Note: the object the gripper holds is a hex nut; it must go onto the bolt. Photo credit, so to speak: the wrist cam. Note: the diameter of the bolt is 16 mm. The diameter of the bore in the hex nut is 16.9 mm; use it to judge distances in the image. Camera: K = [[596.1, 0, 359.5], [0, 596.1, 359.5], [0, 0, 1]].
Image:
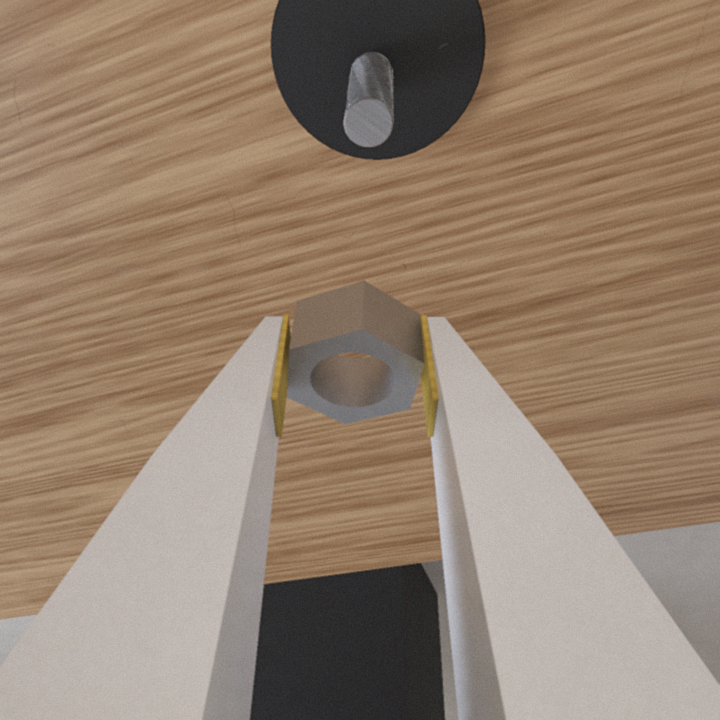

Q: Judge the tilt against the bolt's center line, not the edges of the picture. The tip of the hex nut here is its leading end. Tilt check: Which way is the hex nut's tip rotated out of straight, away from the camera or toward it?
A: The tip is rotated 6° toward the camera.

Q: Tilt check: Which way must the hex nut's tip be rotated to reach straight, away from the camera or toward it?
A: The tip must be rotated 6° away from the camera.

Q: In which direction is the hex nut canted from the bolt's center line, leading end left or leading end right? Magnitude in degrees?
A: 1° left

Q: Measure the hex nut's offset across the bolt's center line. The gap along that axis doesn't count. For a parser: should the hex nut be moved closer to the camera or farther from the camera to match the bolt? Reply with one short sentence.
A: It should be moved closer to the camera.

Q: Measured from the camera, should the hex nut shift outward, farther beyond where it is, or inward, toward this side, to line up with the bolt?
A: Inward
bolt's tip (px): [368, 123]
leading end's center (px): [355, 331]
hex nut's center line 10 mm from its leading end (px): [353, 367]
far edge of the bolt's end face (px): [367, 146]
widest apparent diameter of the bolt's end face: 47 px
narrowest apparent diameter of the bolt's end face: 46 px
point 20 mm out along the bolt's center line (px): [366, 150]
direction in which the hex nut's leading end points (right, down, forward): [0.03, -0.75, 0.66]
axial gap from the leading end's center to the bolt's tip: 89.0 mm
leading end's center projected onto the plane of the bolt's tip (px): [366, 154]
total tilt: 6°
